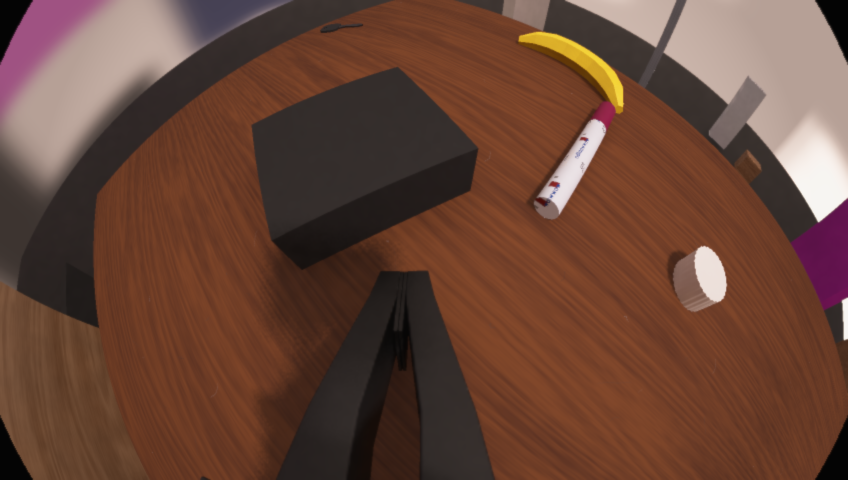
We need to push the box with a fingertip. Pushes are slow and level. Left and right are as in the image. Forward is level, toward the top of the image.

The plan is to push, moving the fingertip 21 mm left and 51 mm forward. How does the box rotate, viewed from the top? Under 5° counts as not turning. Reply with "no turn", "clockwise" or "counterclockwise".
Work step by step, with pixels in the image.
The push goes from [405, 292] to [369, 198].
In the image, it goes mostly up.
The center of mass is at [352, 151]. Projected to the push's height, it's at [354, 160].
The push's line passes through the center of mass.
Pushing up, through the center of mass, slides it with almost no turn.
Answer: no turn

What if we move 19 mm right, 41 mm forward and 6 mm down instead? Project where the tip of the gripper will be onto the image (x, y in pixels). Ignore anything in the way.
[444, 219]
